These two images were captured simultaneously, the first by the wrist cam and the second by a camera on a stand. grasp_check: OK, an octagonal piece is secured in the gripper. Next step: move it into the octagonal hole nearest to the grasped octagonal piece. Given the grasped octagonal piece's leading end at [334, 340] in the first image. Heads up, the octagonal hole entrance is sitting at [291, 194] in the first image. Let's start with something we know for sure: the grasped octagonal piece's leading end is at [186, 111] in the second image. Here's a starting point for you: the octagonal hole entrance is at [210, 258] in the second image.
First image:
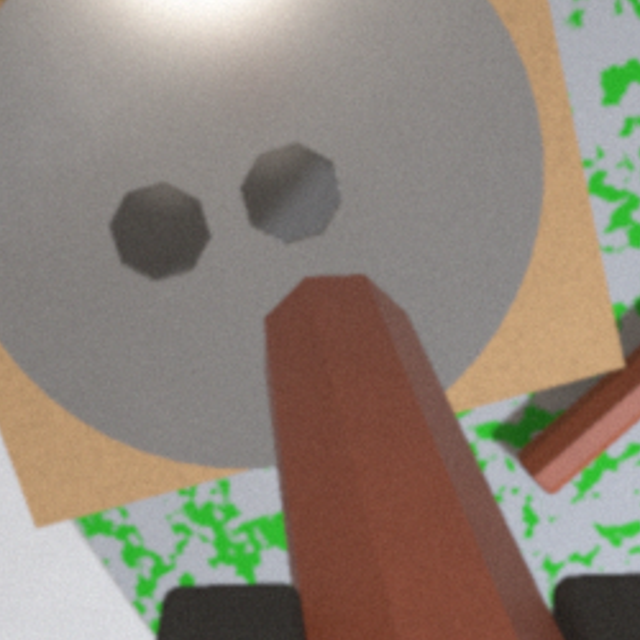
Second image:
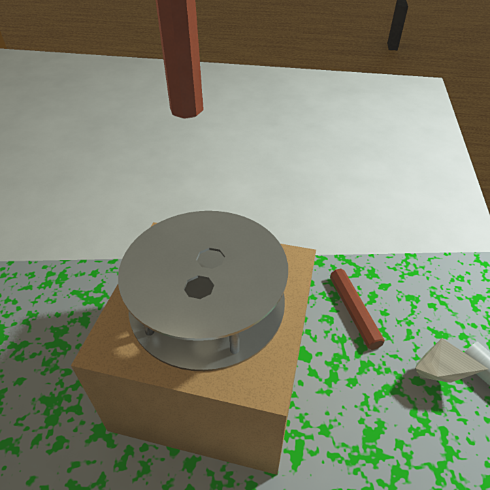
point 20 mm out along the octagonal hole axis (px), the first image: [300, 223]
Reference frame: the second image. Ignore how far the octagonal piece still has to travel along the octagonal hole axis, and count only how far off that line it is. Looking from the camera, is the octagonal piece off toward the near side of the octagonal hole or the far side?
Far side
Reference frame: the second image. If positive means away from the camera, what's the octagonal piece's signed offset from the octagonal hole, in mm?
+1.4 mm
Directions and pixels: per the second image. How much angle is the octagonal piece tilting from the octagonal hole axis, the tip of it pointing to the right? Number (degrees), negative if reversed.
0.0
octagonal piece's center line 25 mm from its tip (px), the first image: [365, 446]
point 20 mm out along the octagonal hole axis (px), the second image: [208, 231]
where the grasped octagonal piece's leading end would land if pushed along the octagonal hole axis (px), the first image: [280, 164]
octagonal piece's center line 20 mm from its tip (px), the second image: [181, 62]
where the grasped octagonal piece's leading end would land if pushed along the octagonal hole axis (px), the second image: [202, 256]
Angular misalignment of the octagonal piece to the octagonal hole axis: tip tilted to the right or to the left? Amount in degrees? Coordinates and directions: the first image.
0.3° right
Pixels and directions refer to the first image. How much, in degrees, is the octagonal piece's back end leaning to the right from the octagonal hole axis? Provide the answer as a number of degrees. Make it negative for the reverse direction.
-0.3
